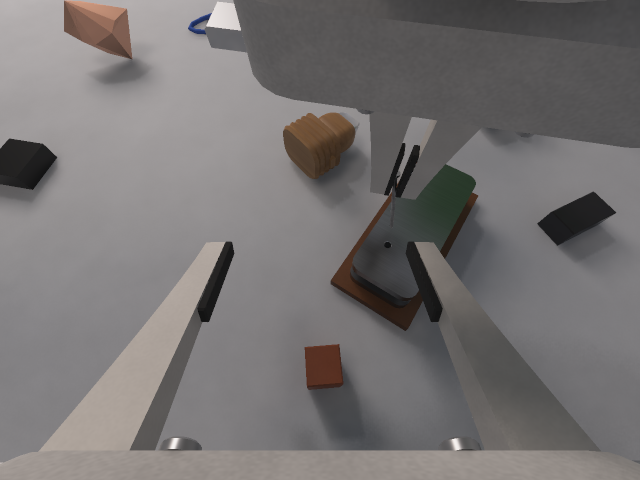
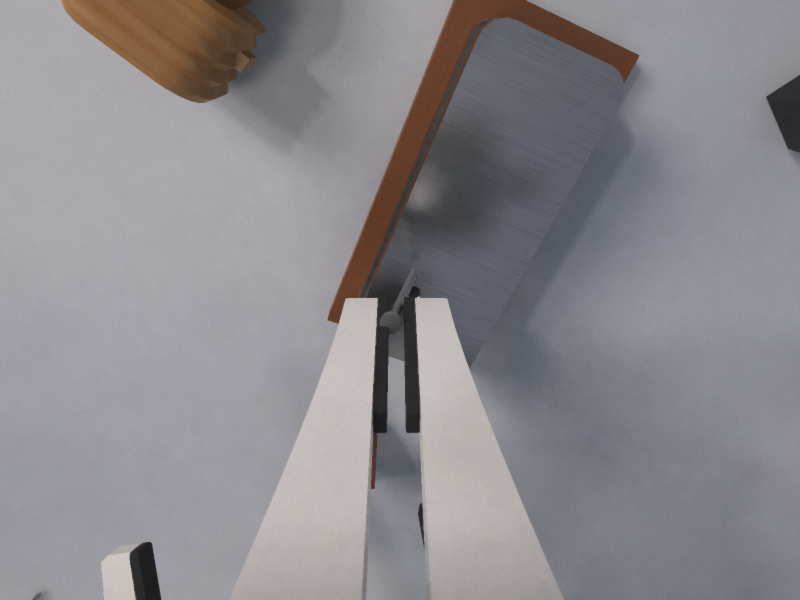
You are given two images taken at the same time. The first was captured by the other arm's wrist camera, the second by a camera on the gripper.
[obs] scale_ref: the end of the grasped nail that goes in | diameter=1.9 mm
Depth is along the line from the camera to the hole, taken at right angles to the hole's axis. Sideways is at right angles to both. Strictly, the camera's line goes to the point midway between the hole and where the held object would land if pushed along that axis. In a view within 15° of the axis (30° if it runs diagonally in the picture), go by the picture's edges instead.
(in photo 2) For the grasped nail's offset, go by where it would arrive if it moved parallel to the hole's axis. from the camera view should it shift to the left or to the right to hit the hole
to the left
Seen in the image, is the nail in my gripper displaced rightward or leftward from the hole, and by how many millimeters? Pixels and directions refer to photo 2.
Rightward, 1 mm
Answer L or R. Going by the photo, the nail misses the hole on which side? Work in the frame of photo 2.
R
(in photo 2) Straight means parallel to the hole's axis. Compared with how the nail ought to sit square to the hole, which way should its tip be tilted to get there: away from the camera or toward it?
Toward it
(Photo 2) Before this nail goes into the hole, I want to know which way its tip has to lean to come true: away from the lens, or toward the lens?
Toward the lens
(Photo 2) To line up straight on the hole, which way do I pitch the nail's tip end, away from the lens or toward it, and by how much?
Toward the lens, 9°
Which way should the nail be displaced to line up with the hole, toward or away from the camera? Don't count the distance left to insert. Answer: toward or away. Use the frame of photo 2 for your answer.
away
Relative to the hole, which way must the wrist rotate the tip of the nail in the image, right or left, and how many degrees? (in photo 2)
Left, 9 degrees
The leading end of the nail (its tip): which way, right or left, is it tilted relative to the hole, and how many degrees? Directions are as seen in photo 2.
Right, 9°
